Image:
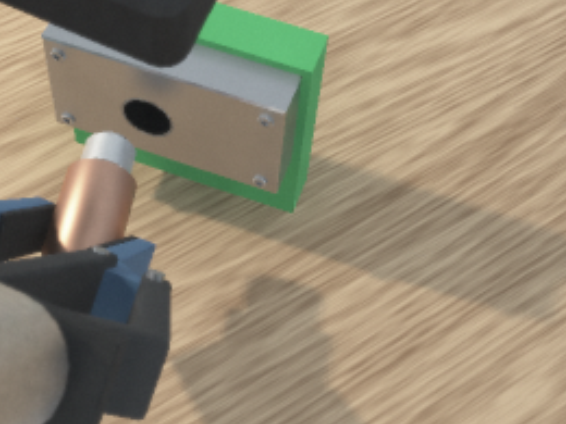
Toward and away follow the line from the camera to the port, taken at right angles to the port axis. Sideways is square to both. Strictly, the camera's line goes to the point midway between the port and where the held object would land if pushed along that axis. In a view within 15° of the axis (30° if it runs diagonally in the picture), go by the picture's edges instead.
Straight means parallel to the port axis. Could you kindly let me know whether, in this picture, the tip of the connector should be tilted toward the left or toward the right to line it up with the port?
The tip should be tilted toward the right.
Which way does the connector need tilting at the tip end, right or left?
Right
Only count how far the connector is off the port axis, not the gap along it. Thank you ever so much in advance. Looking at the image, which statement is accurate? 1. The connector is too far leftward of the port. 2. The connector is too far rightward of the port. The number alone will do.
1
